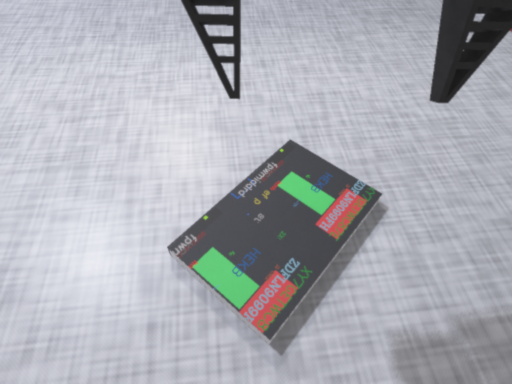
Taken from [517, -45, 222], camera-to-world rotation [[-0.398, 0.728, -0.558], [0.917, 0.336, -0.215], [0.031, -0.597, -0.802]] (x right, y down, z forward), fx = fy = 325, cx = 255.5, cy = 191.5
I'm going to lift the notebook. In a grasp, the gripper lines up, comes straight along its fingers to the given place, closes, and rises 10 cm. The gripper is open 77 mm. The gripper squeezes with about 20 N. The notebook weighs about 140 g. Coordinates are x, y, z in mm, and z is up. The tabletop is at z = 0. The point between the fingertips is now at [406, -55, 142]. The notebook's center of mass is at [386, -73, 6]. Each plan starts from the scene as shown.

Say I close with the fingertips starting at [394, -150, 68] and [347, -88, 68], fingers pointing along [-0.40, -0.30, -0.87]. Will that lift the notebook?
No.

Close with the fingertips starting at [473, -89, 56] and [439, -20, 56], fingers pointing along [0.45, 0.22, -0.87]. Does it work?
No.
